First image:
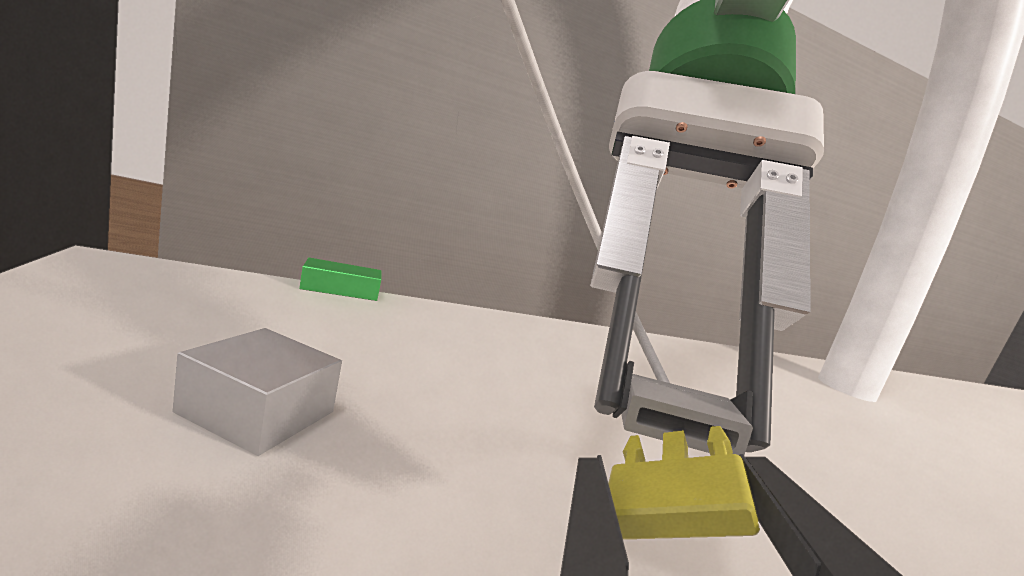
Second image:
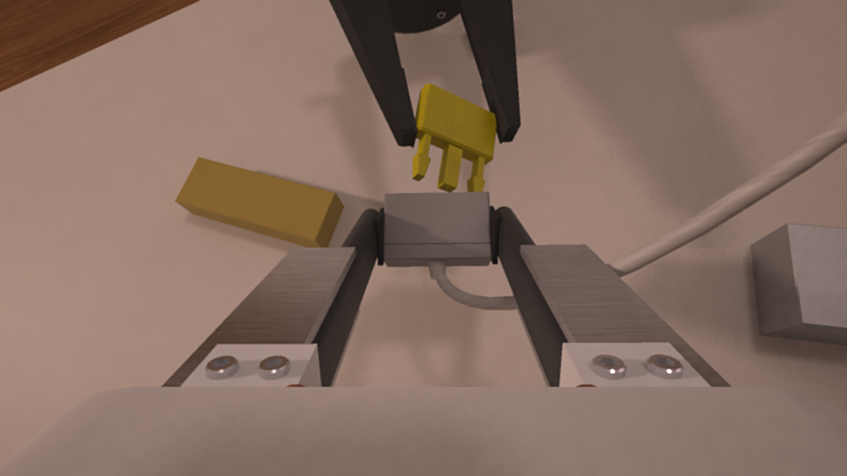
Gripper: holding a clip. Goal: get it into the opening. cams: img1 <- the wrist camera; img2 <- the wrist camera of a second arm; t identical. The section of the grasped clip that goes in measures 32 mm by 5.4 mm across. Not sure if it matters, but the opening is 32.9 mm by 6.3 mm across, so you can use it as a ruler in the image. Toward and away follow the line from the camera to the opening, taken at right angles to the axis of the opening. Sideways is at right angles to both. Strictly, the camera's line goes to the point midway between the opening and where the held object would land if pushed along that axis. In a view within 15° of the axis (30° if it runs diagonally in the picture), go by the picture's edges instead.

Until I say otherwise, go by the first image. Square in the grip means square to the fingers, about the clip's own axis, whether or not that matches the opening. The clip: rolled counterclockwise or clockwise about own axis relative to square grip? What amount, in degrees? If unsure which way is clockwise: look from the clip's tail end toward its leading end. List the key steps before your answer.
Across its leading end, its midline runs from (631, 443) to (722, 433)
Square in the fingers, that would run from (629, 432) to (723, 445)
So it's rolled about 16° counterclockwise
Answer: 16 deg counterclockwise

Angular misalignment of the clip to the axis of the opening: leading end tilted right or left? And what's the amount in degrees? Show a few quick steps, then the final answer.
Leading end at (675, 438)
30 mm back along its center line: (675, 494)
If it were straight, that would be at (697, 489)
The difference has a component of 21.5 px left
At about 3.87 px/mm, that's 21.5 / 3.87 = 5.6 mm
Its tail end leans asin(5.6 / 30) = 11° that way, so its leading end points right
Answer: 11 deg right

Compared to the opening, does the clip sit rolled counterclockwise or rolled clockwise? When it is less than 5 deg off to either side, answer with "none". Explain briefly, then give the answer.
Across its leading end, its midline runs from (631, 443) to (722, 433)
Matched to the opening, that would run from (631, 423) to (722, 454)
So it's rolled about 28° counterclockwise
Answer: counterclockwise

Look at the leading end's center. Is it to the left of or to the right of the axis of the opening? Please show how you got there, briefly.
Leading end at (675, 438), opening at (686, 427)
Gap along the axis ≈ 5.3 mm
Pushed straight in, it lands at (672, 431)
Its miss has a component of 14.7 px left
Scale that way ≈ 3.05 px/mm
Offset = 14.7 / 3.05 = 4.8 mm
Answer: left
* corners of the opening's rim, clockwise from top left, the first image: (640, 406), (740, 432), (734, 450), (635, 423)
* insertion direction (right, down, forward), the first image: [0.16, -0.12, 0.98]
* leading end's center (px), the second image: (446, 188)
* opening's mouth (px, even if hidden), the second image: (436, 198)
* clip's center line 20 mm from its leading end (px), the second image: (453, 146)
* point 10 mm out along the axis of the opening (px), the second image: (436, 175)
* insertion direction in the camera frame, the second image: [0.00, 0.96, -0.28]
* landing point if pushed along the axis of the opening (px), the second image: (447, 201)
